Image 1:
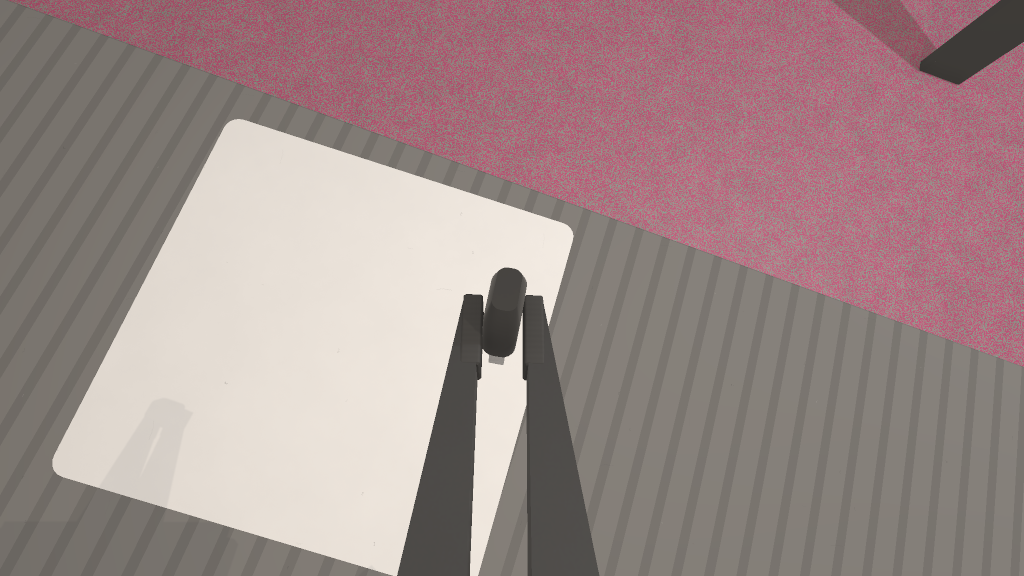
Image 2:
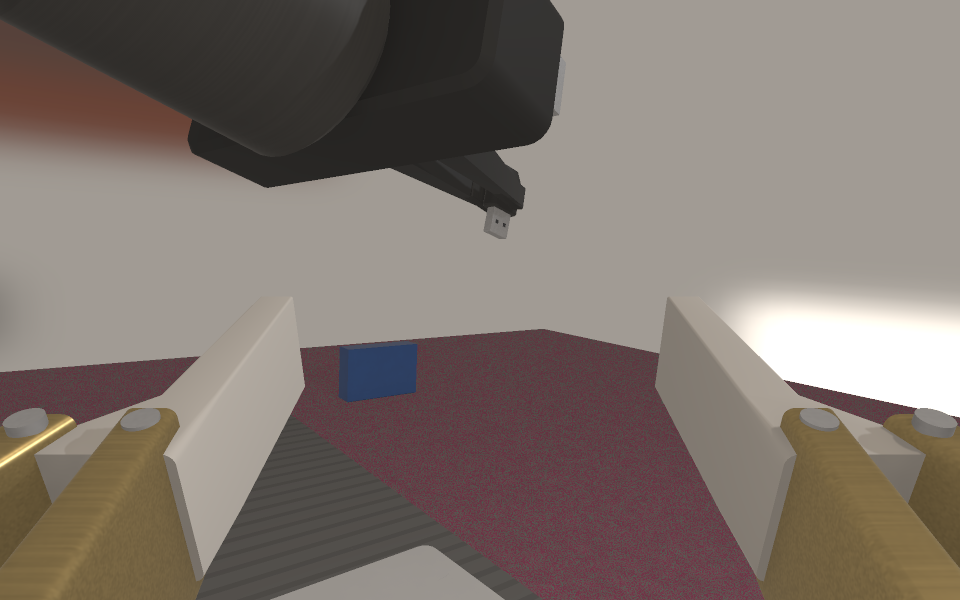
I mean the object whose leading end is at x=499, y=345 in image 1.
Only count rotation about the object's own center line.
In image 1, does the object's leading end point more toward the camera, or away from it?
away
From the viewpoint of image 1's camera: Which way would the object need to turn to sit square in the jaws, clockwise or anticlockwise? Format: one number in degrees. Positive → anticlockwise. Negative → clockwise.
9
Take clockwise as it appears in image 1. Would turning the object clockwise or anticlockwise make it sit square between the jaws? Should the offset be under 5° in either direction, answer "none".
anticlockwise
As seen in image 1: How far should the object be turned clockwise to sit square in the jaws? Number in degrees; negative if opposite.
-9
